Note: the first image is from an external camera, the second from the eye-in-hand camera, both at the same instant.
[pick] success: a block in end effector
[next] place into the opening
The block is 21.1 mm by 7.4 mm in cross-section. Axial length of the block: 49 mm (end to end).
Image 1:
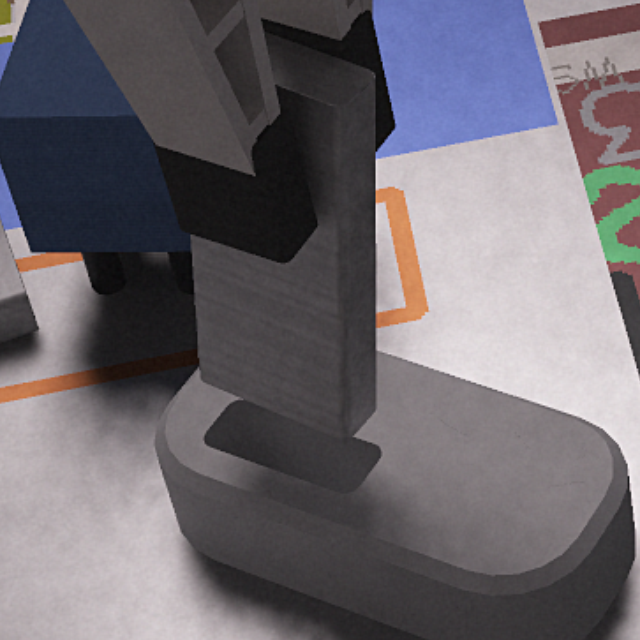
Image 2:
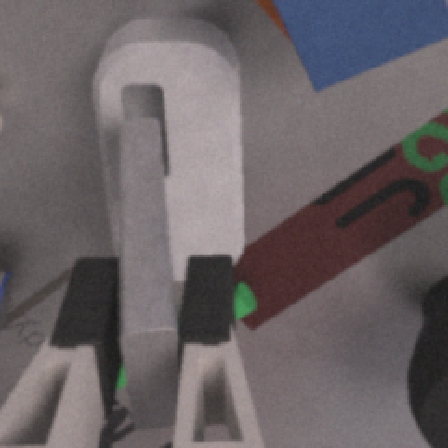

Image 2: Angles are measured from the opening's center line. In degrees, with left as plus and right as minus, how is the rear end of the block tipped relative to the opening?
-8°
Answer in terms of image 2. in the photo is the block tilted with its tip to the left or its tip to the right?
left
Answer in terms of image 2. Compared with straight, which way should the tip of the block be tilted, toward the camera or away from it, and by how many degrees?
Away from the camera, 4°
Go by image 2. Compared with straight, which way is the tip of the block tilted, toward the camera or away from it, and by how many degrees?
Toward the camera, 4°
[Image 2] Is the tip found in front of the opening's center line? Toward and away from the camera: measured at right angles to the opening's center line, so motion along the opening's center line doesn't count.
No
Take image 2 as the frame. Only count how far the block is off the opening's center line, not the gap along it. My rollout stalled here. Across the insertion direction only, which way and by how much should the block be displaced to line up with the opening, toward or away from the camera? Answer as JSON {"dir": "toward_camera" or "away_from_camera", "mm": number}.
{"dir": "toward_camera", "mm": 1}
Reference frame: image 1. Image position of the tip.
[288, 392]
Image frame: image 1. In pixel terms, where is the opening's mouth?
[292, 445]
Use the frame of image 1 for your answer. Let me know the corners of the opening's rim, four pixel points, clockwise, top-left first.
[235, 395], [387, 448], [351, 497], [197, 442]
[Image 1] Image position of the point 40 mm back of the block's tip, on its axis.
[278, 126]
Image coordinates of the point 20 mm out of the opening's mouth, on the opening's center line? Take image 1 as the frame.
[262, 332]
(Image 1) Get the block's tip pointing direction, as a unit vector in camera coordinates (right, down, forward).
[-0.08, 0.74, 0.66]
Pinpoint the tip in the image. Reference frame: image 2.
[143, 164]
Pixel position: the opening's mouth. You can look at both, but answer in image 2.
[146, 133]
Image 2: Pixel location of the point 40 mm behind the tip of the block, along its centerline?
[152, 329]
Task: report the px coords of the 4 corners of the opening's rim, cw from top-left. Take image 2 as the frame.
[119, 85], [162, 83], [170, 178], [130, 179]
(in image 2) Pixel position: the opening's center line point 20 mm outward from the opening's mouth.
[135, 189]
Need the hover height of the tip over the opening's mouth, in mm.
10 mm
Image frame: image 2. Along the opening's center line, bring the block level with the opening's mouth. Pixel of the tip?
[148, 138]
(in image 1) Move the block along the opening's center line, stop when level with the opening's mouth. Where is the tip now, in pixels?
[302, 446]
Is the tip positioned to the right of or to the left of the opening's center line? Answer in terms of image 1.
Right
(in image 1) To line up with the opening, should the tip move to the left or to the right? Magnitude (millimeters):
Left, 1 mm
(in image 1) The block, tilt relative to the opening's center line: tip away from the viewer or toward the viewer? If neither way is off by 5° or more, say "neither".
neither
